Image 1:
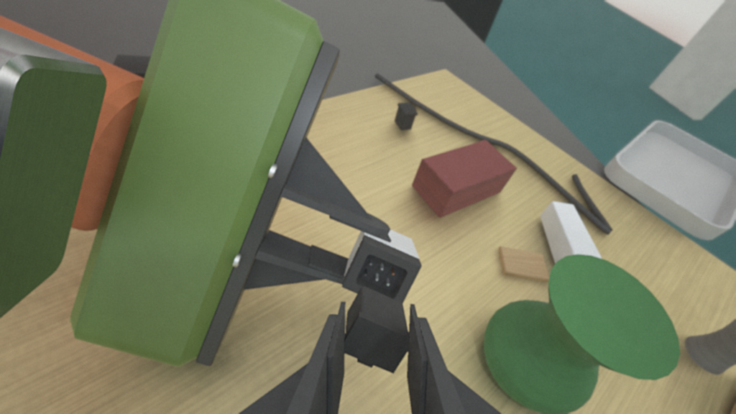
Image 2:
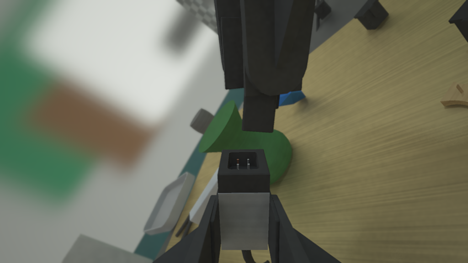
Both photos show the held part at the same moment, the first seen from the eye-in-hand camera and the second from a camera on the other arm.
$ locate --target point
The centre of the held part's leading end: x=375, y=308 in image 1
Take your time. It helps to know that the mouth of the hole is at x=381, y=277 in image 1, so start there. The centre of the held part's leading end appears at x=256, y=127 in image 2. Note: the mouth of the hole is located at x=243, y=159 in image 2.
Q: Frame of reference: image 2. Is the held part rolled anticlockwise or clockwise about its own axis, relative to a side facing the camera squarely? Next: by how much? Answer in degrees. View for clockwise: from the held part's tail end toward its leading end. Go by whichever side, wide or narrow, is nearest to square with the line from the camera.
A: anticlockwise, 3°

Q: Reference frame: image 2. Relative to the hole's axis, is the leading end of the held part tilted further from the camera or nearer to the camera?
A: nearer

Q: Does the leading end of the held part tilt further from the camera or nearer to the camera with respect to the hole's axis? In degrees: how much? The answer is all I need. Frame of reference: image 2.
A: nearer, 4°

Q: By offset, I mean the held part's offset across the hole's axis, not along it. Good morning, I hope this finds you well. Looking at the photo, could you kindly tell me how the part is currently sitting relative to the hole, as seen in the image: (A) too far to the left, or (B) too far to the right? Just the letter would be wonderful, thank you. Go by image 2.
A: B

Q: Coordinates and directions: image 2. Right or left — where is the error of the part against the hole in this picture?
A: Right

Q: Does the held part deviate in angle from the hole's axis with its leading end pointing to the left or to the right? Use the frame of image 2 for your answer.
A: left

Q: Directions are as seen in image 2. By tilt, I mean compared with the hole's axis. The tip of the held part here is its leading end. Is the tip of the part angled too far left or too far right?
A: Too far left

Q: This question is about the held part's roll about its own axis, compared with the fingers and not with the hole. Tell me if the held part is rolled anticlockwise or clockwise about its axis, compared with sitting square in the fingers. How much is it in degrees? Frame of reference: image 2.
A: clockwise, 26°

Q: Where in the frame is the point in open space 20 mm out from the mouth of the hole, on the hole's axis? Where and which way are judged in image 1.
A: x=382, y=304

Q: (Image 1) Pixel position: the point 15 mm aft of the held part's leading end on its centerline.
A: x=376, y=341

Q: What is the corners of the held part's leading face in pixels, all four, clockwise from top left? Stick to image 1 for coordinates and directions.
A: x=362, y=284, x=404, y=303, x=387, y=331, x=345, y=313

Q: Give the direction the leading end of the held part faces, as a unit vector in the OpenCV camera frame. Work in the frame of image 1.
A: [-0.01, -0.28, 0.96]

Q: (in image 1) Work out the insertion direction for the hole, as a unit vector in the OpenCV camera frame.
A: [0.02, -0.18, 0.98]

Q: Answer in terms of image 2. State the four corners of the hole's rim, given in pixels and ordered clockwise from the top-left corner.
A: x=229, y=152, x=256, y=151, x=259, y=168, x=227, y=169

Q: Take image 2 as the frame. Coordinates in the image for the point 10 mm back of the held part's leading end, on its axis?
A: x=259, y=100

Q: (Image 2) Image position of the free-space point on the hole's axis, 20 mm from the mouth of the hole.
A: x=242, y=109

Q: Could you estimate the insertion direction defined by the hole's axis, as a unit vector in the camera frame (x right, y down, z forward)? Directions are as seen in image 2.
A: [0.02, 0.95, 0.32]

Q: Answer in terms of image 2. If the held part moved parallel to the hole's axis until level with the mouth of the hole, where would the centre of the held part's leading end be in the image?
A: x=256, y=159

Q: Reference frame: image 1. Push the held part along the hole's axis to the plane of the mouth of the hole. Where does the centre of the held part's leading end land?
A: x=375, y=290

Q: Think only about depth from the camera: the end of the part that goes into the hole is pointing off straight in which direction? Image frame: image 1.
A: Toward the camera

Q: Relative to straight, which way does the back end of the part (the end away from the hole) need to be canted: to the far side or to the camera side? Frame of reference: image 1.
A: Camera side
